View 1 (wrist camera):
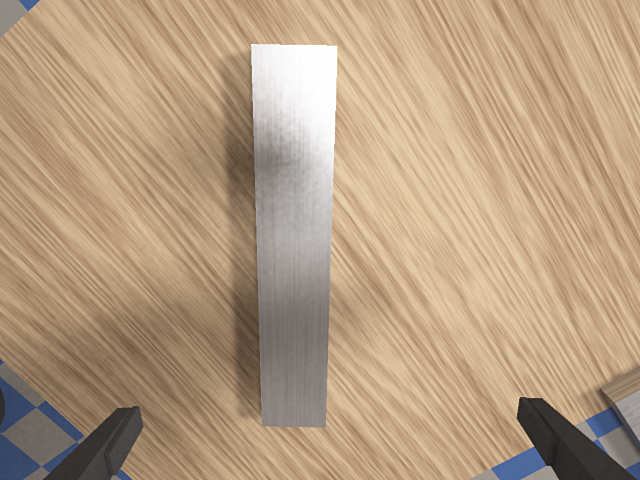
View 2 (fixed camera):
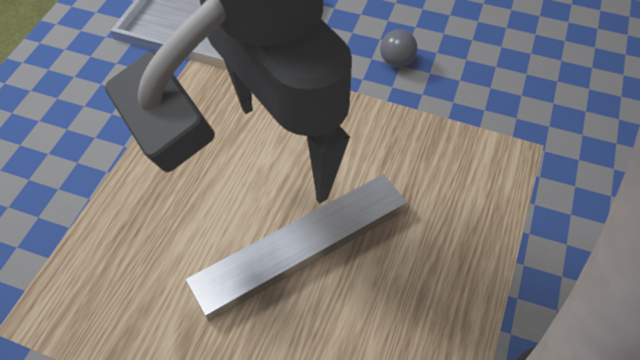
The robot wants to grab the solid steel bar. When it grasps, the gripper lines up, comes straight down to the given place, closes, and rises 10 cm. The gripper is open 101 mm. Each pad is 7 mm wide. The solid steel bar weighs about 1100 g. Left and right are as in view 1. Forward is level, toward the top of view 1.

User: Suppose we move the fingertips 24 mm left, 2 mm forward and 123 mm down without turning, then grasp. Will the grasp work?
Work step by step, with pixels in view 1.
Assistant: Open fingertips: [191, 255] and [372, 250]
Their height above the table: 9 mm
Way in: clear.
The fingers overlap it by 7 mm from their tips.
Width at the pads: 39 mm
Once gripped, the pads press on it head-on.
Weight: about 1100 g
Center of mass: [294, 259], 4 mm horizontally from the middle of where it's gripped
The pads can hold that.
Answer: Yes

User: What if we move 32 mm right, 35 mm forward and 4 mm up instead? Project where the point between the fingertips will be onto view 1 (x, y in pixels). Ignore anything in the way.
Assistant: [468, 297]

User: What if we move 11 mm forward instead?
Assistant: [329, 375]

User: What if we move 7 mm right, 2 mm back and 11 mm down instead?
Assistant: [352, 390]

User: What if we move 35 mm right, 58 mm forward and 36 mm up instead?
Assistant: [581, 254]

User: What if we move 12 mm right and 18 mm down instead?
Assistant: [365, 371]

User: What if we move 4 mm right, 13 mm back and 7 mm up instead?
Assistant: [344, 472]

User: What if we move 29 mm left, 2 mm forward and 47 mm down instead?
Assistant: [248, 319]
